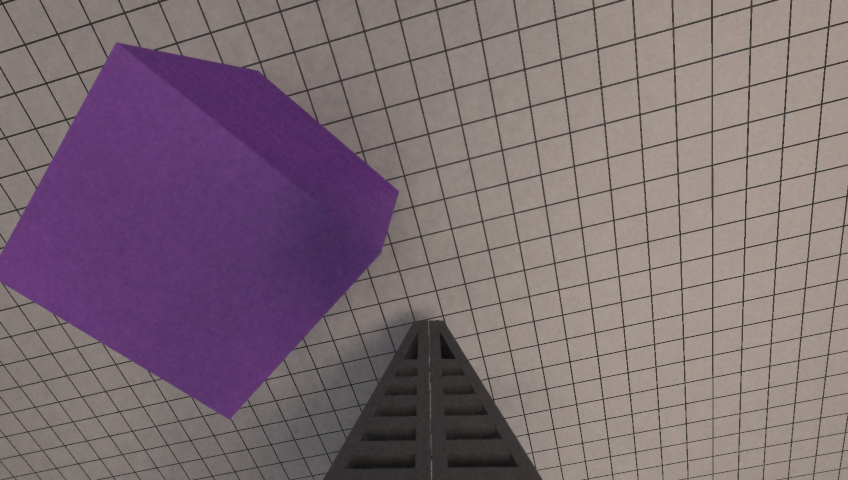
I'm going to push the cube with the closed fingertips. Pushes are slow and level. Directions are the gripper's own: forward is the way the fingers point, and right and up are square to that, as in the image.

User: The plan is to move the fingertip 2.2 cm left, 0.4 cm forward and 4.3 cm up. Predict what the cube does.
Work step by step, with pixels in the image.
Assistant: The push goes from (429, 336) to (350, 211).
In the image, it goes mostly up.
The center of mass is at (245, 222). Projected to the push's height, it's at (265, 209).
The push's line passes right of the center of mass.
Pushing up, right of the center of mass, turns it counterclockwise.
Answer: It slides, and turns counterclockwise by about 15° (seen from above).

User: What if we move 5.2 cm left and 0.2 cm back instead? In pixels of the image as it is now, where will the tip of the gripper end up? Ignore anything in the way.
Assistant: (267, 342)

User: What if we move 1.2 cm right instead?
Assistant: (466, 335)

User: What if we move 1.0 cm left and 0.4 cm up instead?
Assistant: (398, 326)
